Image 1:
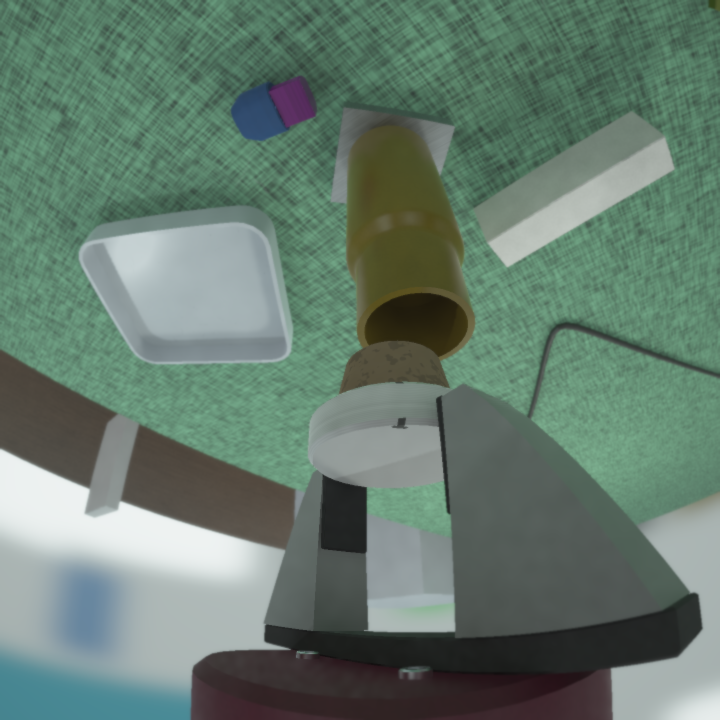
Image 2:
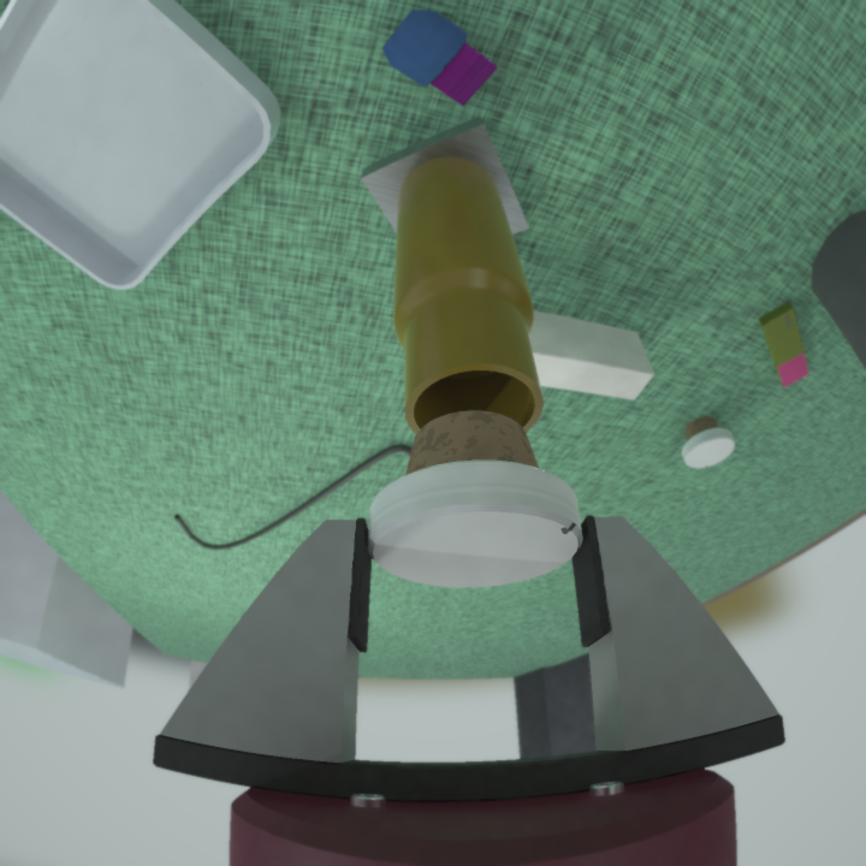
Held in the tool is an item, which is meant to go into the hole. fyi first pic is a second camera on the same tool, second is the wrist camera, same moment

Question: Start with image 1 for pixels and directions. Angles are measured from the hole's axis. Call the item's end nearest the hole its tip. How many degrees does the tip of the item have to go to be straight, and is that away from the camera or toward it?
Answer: 2°, away from the camera

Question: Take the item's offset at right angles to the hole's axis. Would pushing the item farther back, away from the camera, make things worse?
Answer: No

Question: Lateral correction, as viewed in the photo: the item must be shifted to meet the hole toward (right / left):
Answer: Right

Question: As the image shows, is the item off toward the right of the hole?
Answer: No
